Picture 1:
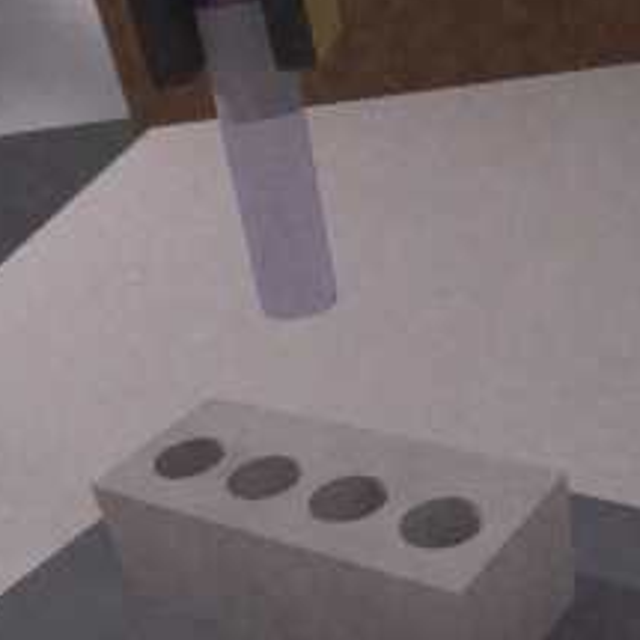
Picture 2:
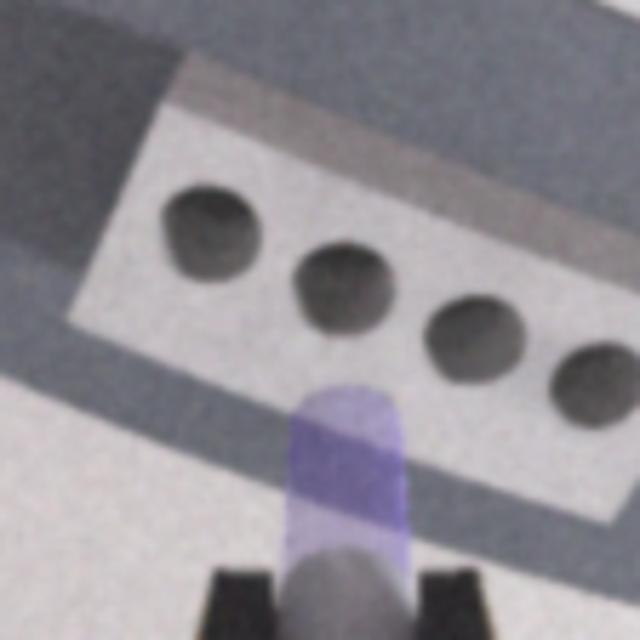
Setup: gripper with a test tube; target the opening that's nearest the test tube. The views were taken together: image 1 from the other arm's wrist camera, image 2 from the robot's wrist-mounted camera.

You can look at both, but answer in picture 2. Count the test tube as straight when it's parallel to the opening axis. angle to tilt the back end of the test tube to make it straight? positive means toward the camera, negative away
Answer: +6.0°
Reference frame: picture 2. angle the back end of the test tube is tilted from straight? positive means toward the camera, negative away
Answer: -6.0°
